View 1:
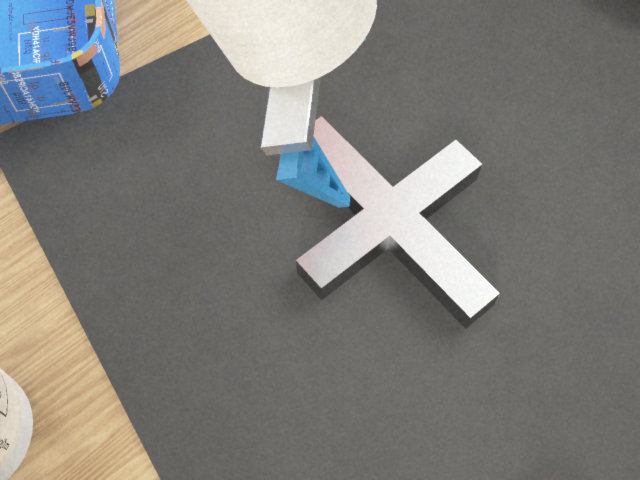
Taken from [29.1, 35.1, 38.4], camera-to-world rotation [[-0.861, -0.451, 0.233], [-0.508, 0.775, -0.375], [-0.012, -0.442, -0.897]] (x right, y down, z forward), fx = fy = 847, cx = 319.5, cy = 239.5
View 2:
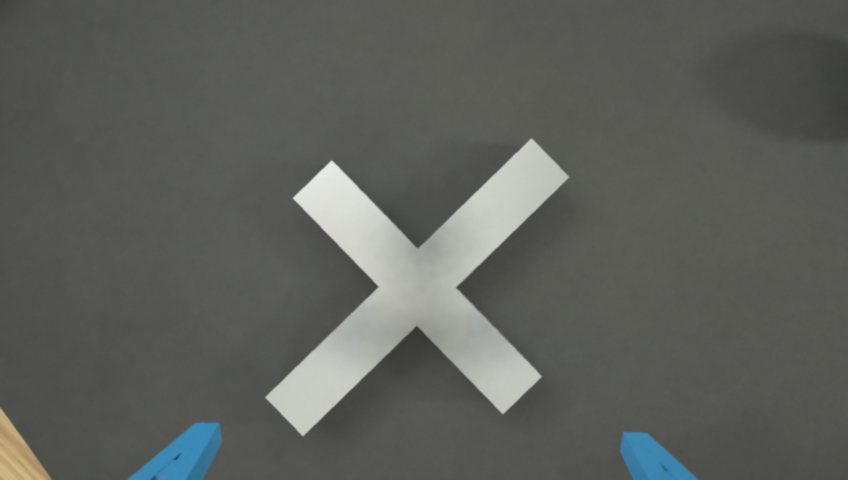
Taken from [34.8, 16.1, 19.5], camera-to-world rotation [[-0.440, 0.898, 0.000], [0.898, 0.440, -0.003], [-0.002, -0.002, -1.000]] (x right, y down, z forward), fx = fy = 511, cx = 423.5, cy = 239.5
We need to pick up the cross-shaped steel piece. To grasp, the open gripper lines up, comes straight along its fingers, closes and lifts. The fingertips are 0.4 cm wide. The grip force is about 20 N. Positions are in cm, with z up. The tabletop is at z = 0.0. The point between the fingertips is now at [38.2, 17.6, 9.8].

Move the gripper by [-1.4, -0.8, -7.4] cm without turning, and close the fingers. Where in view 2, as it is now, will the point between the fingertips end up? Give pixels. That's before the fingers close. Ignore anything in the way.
[419, 305]

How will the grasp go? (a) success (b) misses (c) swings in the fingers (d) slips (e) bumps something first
b

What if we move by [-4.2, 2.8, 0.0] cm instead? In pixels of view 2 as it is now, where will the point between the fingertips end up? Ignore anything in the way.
[652, 304]

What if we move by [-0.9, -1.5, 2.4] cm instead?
[351, 396]

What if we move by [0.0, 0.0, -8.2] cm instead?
[422, 347]

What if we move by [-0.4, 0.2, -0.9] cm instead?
[436, 406]

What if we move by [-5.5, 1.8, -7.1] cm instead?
[545, 228]

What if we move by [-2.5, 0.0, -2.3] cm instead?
[467, 305]

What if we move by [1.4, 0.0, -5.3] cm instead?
[401, 410]
